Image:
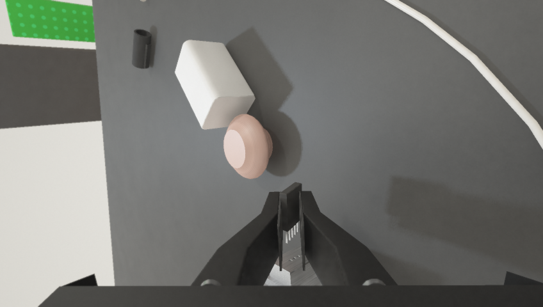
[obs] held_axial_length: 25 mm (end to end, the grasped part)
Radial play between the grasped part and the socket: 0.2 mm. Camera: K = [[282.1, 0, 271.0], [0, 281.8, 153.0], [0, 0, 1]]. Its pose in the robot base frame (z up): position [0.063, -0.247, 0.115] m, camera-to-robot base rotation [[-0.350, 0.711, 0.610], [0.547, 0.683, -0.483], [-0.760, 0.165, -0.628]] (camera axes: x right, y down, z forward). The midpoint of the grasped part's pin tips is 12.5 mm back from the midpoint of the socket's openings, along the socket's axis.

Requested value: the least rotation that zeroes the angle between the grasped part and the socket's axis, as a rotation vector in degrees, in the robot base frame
[2, -2, 6]
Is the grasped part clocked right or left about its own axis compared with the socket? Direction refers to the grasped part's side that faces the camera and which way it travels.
right
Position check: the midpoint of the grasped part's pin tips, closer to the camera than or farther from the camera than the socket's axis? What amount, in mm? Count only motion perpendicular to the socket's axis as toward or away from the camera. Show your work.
Tip at (292, 237), socket at (297, 256)
Gap along the axis ≈ 12.5 mm
Pushed straight in, it lands at (294, 261)
Its miss has a component of 5.5 px closer to the camera
Scale that way ≈ 1.12 px/mm
Offset = 5.5 / 1.12 = 4.9 mm
Answer: closer, 4.9 mm
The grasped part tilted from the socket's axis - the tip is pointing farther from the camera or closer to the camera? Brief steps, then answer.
Tip at (292, 237)
20 mm back along its center line: (291, 197)
If it were straight, that would be at (289, 195)
The difference has a component of 1.7 px closer to the camera
At about 0.71 px/mm, that's 1.7 / 0.71 = 2.4 mm
Its back end leans asin(2.4 / 20) = 7° that way, so its tip points farther from the camera
Answer: farther
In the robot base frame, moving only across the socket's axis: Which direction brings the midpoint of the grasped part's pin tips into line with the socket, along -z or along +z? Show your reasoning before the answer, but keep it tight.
Move right ≈ 1.8 mm, along [-0.44, 0.53, -0.73]
Move farther from the camera ≈ 4.9 mm, along [0.47, -0.56, -0.68]
z: 1.8 × -0.73 + 4.9 × -0.68 = -4.6 mm
Answer: -z
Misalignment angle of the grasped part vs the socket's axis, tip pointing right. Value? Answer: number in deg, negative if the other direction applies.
-2
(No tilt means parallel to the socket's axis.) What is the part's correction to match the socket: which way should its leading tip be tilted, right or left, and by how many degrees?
Right, 2 degrees
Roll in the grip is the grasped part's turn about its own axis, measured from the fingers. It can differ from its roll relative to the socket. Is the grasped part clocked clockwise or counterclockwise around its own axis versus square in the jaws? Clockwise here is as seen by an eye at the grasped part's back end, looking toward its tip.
clockwise
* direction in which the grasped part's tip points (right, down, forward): [0.05, 0.96, 0.28]
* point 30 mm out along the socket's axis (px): (293, 197)
